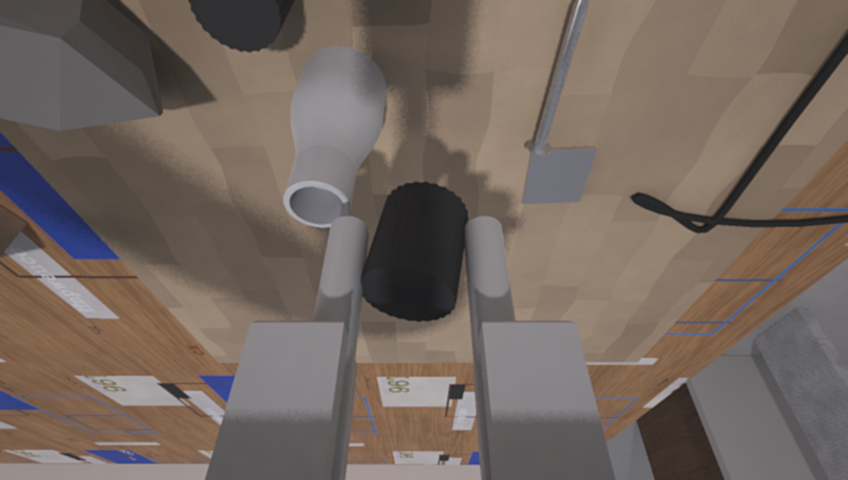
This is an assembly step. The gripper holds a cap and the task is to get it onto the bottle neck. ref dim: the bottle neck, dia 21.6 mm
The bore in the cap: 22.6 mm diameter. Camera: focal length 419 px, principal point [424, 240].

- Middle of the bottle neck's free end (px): [317, 206]
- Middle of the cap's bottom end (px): [426, 213]
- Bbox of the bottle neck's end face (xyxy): [284, 183, 349, 227]
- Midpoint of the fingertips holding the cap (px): [416, 227]
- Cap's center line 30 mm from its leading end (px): [408, 291]
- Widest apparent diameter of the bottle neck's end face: 66 px
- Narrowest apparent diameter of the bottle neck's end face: 43 px
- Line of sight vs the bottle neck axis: 48°
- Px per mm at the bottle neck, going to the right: 3.1
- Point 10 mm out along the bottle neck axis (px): [311, 229]
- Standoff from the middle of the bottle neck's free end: 3.4 mm
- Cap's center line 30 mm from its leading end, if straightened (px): [426, 293]
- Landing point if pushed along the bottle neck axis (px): [426, 205]
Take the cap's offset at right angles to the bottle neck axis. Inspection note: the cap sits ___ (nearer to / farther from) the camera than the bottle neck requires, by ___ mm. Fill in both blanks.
Nearer to, 6.6 mm
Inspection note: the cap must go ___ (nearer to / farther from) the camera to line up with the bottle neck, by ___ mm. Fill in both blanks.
Farther from, 6.6 mm
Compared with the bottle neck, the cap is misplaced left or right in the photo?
Right
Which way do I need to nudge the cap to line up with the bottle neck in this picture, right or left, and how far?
Left, 35.0 mm
